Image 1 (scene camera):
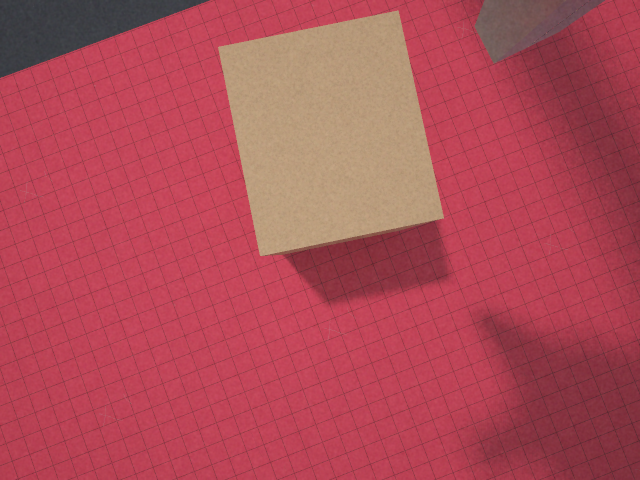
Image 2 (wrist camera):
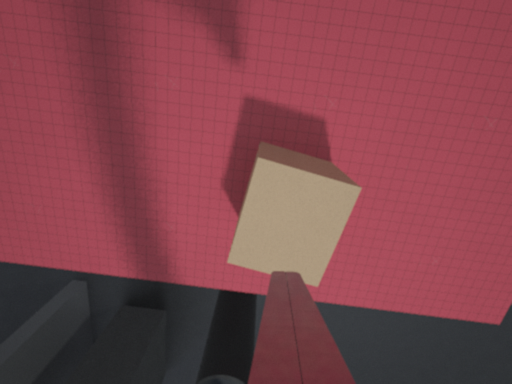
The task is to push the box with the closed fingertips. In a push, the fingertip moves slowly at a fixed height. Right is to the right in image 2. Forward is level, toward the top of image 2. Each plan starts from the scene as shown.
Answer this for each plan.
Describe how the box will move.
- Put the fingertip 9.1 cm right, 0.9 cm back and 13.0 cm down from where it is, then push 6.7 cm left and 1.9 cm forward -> It slides, and turns counterclockwise by about 35° (seen from above).
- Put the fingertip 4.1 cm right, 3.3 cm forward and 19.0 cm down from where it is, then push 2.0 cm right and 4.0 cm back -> It slides, and turns clockwise by about 25° (seen from above).
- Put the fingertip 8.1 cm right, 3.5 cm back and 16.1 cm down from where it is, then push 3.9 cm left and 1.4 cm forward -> It slides, and turns counterclockwise by about 15° (seen from above).
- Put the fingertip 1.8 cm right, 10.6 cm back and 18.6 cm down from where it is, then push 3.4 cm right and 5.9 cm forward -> It slides, and turns counterclockwise by about 35° (seen from above).
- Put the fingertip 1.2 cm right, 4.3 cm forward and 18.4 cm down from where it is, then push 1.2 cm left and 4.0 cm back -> It slides, and turns counterclockwise by about 15° (seen from above).
